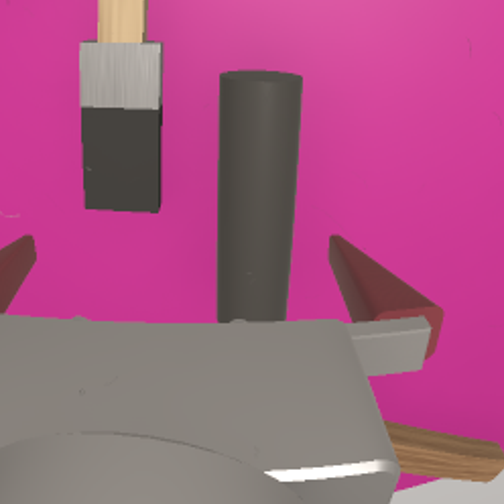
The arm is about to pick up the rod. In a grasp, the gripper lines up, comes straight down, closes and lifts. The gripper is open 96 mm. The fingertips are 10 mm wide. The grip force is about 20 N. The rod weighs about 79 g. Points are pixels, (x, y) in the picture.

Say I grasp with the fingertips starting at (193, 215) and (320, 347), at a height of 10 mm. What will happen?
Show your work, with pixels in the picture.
Way in: clear.
The fingers overlap it by 22 mm from their tips.
They meet a corner or a slope.
That's too steep for friction to hold.
Answer: It slips out as the fingers close.
